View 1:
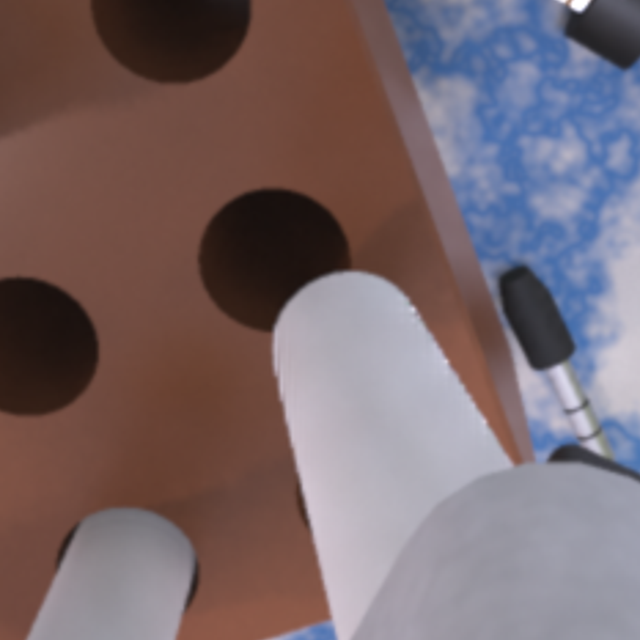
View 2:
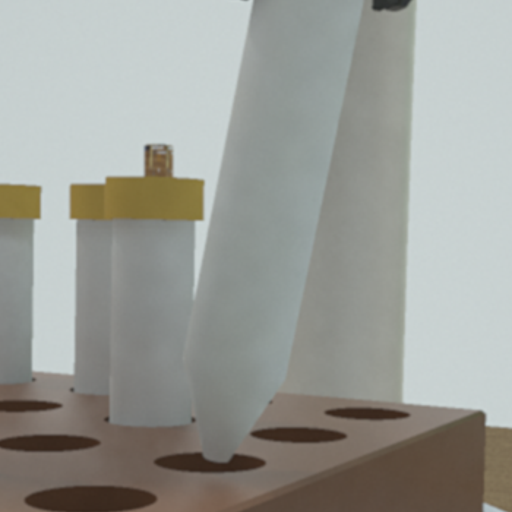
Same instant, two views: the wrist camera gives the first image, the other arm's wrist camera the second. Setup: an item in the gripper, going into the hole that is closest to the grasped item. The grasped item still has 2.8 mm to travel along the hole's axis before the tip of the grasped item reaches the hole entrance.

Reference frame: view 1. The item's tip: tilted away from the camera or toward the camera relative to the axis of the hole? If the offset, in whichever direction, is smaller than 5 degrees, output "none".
away

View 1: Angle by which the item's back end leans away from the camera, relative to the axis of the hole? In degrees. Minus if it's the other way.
-6.3

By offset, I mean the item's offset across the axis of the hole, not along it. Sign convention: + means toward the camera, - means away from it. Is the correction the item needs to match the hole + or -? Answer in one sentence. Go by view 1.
The correction is +.

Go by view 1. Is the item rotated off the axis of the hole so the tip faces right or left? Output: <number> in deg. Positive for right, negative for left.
-9.3

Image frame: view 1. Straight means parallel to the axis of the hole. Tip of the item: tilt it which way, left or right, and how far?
9.3° to the right
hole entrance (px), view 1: [274, 261]
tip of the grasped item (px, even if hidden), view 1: [330, 303]
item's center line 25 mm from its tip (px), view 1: [354, 360]
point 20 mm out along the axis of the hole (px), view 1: [260, 310]
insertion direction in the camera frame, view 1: [0.00, -0.23, 0.97]
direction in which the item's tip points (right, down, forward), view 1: [-0.18, -0.15, 0.97]
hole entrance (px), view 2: [210, 462]
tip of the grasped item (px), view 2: [216, 458]
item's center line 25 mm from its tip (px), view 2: [239, 340]
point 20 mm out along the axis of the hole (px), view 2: [212, 369]
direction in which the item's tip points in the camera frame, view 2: [-0.20, 0.97, 0.12]
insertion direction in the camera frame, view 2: [-0.02, 1.00, 0.04]
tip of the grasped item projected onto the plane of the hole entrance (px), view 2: [215, 471]
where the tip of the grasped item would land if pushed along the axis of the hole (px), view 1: [331, 296]
